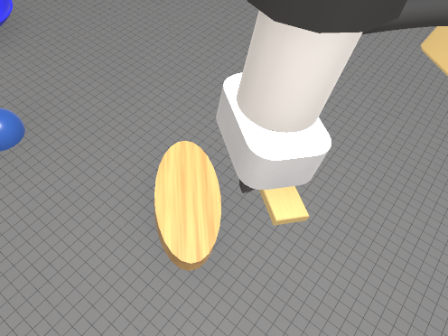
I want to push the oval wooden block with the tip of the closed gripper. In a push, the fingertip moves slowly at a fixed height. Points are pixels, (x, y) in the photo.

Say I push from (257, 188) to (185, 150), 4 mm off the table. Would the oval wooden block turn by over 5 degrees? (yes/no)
yes
